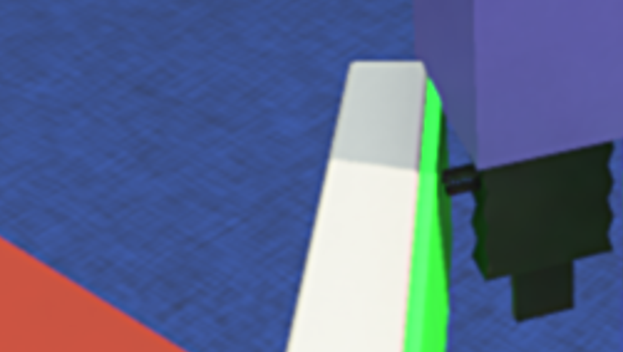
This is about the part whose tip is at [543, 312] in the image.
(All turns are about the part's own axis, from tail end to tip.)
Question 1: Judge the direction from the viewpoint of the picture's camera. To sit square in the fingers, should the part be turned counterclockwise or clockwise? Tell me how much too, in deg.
clockwise, 21°
